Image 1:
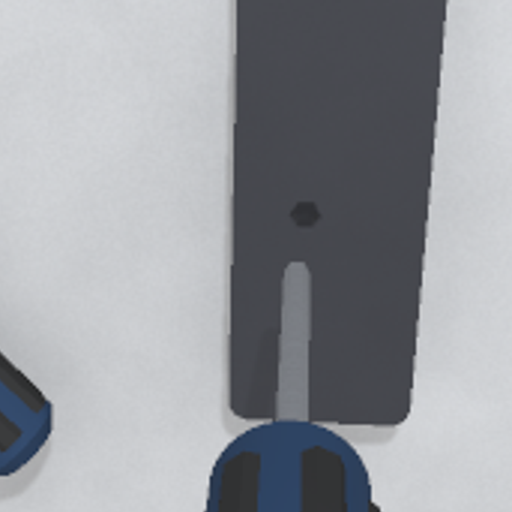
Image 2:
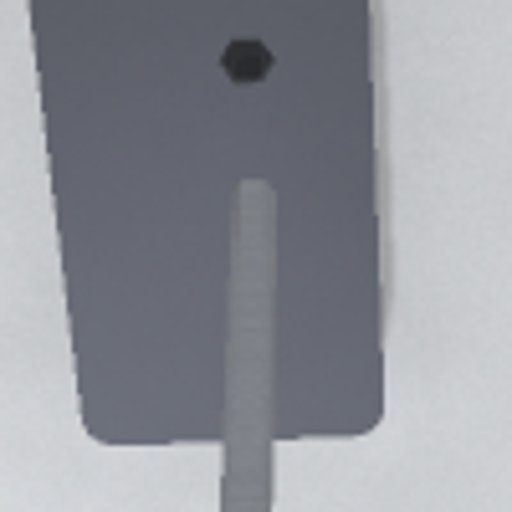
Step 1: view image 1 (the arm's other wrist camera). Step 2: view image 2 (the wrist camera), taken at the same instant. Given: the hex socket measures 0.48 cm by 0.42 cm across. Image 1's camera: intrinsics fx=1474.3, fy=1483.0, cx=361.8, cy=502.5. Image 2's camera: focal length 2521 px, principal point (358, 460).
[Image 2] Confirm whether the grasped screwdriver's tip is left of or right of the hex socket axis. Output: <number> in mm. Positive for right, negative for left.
+1
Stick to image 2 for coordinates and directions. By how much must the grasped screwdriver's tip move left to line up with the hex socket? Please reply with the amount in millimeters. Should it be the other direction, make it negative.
+1
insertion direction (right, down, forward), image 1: [-0.03, -0.50, 0.86]
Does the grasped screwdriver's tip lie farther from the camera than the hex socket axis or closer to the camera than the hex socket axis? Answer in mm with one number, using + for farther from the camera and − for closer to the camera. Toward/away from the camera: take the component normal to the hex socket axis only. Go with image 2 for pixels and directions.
0
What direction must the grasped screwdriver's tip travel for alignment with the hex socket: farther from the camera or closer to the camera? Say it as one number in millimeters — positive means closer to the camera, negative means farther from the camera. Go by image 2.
0
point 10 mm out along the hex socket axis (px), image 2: (244, 110)
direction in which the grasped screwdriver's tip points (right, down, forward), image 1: [-0.03, -0.49, 0.87]
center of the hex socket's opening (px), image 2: (246, 61)
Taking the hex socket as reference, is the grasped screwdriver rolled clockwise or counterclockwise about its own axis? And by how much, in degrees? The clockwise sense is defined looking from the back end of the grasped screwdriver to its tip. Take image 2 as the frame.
Can't tell exactly from this view: probably between 4 degrees clockwise and 27 degrees counterclockwise. I'd look again from closer, or from another side.
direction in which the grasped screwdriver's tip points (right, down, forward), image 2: [-0.02, -0.61, 0.80]
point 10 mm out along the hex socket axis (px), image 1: (304, 236)
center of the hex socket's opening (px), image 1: (305, 215)
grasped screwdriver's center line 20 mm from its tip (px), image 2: (251, 318)
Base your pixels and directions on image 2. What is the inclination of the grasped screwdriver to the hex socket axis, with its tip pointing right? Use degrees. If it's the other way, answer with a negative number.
0
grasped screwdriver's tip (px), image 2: (254, 193)
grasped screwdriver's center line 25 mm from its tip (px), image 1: (294, 337)
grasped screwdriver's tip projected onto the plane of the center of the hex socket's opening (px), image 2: (258, 59)
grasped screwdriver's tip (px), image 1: (296, 272)
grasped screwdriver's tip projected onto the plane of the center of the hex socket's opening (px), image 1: (298, 216)
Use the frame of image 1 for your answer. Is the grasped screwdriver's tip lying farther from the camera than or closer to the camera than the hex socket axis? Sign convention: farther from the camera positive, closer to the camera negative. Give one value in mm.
0
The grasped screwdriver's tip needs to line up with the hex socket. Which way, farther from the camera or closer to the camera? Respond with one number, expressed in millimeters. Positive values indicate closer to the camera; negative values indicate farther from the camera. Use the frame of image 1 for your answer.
0
